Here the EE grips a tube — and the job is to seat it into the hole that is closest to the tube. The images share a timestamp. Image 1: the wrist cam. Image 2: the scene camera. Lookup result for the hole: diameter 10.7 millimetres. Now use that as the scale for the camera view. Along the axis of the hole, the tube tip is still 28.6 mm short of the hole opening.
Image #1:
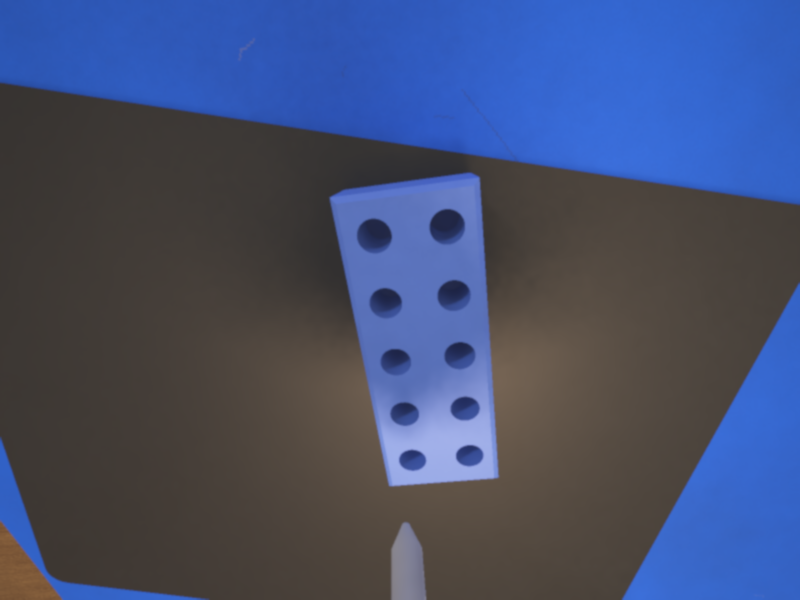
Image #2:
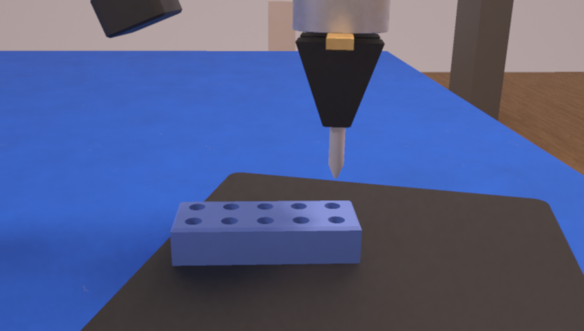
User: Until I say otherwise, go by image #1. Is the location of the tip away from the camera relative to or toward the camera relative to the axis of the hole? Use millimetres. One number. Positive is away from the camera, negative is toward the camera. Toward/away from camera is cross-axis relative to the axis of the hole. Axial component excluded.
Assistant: -1.6
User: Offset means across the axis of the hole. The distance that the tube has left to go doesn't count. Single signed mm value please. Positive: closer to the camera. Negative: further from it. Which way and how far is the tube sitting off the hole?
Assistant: 1.6
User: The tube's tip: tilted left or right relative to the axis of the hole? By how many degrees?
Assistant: Left, 5°
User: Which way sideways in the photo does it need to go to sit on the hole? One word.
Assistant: right
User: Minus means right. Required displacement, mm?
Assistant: -1.4 mm
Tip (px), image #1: [405, 524]
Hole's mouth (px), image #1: [412, 460]
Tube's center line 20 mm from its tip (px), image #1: [408, 593]
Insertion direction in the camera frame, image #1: [0.03, -0.38, 0.93]
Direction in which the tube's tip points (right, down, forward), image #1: [-0.05, -0.38, 0.92]
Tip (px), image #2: [335, 177]
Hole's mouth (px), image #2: [336, 219]
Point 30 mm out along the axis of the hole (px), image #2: [338, 174]
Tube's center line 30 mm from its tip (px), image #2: [337, 129]
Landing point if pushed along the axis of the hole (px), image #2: [333, 220]
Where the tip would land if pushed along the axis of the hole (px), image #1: [408, 457]
